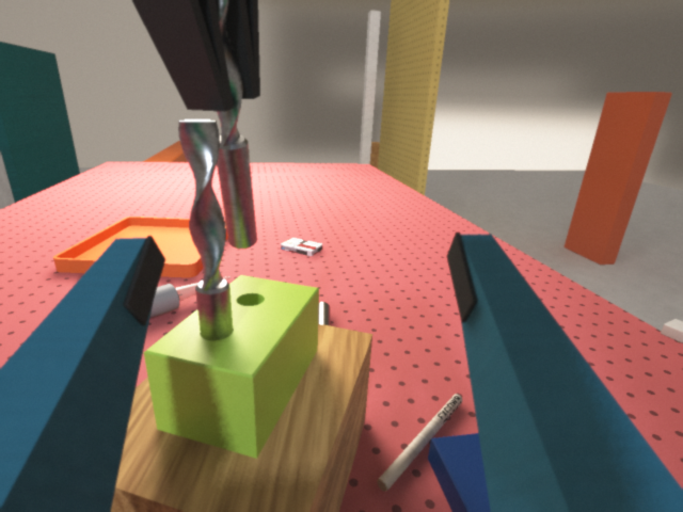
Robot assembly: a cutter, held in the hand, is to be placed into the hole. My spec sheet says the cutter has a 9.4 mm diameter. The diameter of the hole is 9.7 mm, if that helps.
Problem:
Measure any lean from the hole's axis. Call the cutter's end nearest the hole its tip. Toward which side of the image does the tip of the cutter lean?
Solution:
Right
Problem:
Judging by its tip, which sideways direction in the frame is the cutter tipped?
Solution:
Right
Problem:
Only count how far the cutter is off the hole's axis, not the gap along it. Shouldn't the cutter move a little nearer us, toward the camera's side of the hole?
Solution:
Yes
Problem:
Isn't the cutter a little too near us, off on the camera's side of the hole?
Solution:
No
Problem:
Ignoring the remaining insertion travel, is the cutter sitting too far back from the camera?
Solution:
Yes.
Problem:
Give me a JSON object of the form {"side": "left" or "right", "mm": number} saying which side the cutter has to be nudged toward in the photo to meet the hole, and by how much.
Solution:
{"side": "right", "mm": 1}
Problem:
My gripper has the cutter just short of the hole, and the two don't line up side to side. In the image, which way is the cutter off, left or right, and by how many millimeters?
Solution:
Left, 1 mm
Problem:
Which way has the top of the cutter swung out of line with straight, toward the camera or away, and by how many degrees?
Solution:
Toward the camera, 17°
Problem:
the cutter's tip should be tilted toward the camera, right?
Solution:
yes
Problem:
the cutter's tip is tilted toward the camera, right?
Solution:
no
